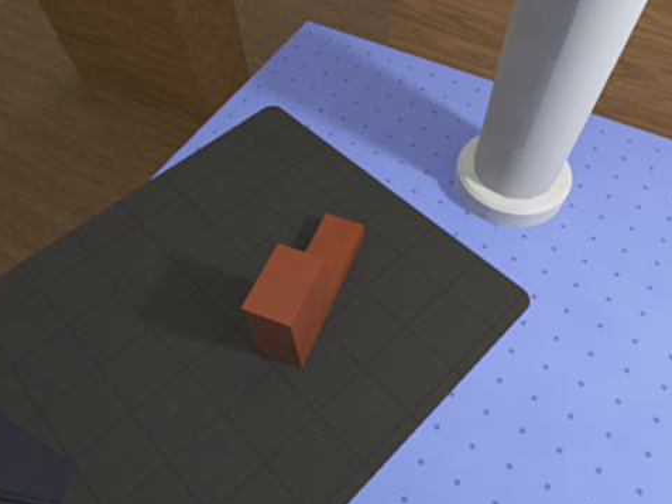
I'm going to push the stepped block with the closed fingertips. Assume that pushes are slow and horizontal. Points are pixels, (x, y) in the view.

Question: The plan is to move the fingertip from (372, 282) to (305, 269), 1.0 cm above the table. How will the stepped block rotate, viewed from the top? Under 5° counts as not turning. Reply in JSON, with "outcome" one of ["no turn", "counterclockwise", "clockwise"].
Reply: {"outcome": "counterclockwise"}
